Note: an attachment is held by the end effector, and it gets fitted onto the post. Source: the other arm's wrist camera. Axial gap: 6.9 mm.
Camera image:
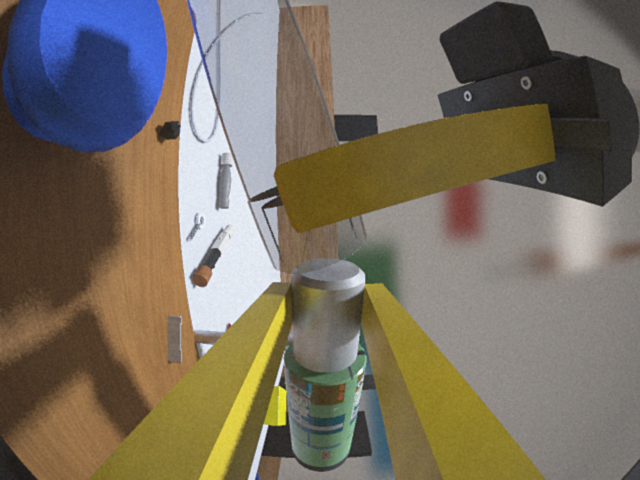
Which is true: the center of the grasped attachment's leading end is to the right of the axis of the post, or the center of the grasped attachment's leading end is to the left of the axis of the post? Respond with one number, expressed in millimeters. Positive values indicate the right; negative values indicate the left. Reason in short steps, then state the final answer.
Leading end at (318, 247), post at (328, 268)
Gap along the axis ≈ 6.9 mm
Pushed straight on, it lands at (318, 268)
Its miss has a component of 10.1 px to the left
Scale that way ≈ 3.1 px/mm
Offset = 10.1 / 3.1 = 3.3 mm
=> -3.3
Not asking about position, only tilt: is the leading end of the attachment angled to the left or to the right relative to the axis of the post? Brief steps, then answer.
Leading end at (318, 247)
50 mm back along its center line: (266, 92)
If it were straight, that would be at (321, 87)
The difference has a component of 53.4 px to the left
At about 3.39 px/mm, that's 53.4 / 3.39 = 15.8 mm
Its tail end leans asin(15.8 / 50) = 18° that way, so its leading end points to the right
=> right
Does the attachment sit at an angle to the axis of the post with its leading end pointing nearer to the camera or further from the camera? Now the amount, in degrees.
6 degrees further
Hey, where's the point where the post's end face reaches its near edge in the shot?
(328, 280)
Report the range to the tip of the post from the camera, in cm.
8.3 cm
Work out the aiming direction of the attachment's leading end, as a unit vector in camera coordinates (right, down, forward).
[0.30, 0.90, 0.33]
